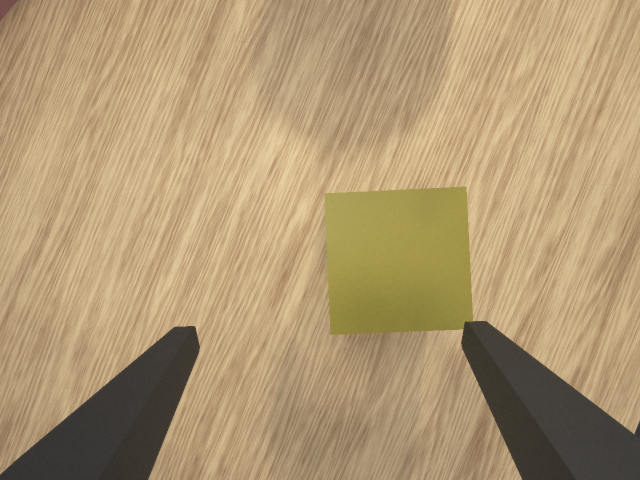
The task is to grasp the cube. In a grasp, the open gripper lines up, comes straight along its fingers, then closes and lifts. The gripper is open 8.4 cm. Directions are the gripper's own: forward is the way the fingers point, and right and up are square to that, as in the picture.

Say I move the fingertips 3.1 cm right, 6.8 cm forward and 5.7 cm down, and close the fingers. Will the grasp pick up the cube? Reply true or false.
false

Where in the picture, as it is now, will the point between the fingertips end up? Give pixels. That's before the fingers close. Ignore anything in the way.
[384, 334]

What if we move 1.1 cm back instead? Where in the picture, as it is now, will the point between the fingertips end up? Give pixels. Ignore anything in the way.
[329, 359]

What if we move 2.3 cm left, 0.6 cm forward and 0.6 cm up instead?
[258, 308]

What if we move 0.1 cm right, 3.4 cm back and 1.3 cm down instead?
[337, 467]

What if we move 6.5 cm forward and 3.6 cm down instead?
[328, 306]

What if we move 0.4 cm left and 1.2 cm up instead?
[316, 303]

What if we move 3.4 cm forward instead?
[328, 278]

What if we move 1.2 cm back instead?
[329, 362]
